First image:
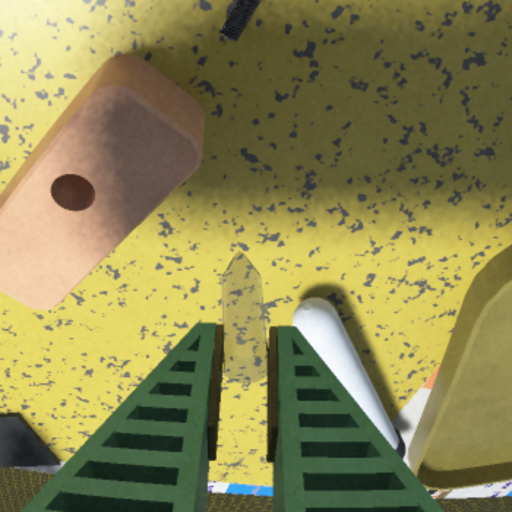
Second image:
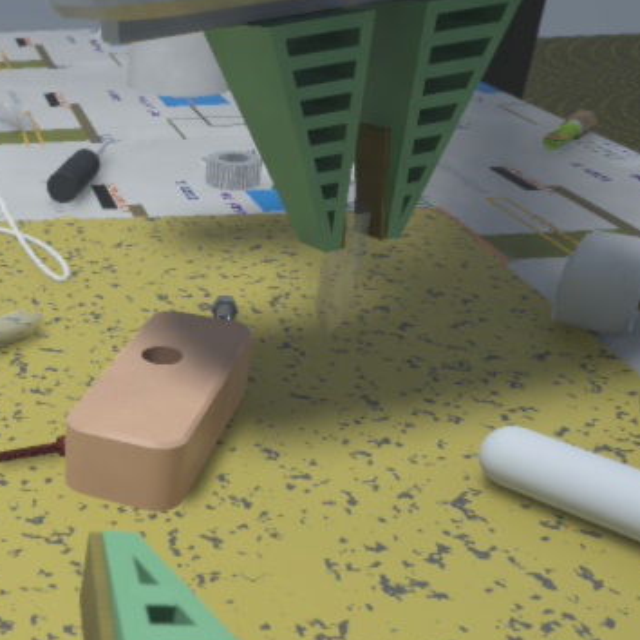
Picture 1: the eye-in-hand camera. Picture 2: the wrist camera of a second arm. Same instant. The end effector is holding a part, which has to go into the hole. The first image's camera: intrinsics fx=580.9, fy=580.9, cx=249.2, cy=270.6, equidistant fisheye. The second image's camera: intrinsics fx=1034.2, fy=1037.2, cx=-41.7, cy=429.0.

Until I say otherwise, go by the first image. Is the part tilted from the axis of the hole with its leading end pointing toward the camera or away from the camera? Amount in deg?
toward, 1 degree
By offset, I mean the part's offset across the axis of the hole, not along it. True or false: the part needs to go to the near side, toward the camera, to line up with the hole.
True
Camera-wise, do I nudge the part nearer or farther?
nearer
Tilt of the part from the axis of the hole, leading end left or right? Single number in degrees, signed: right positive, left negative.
-1
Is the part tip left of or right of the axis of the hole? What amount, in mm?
right, 43.2 mm
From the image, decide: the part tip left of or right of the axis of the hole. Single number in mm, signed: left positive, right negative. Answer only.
-43.2
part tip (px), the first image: (239, 255)
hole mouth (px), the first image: (72, 193)
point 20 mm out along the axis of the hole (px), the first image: (56, 246)
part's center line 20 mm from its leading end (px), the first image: (243, 316)
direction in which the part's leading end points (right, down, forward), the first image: [-0.05, -0.71, 0.71]
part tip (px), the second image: (327, 332)
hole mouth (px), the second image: (162, 355)
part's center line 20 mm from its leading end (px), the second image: (341, 263)
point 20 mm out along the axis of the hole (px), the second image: (167, 288)
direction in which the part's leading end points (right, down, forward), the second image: [0.01, 0.85, 0.52]
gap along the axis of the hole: 7.2 mm
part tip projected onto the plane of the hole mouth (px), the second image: (323, 356)
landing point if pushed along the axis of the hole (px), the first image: (238, 236)
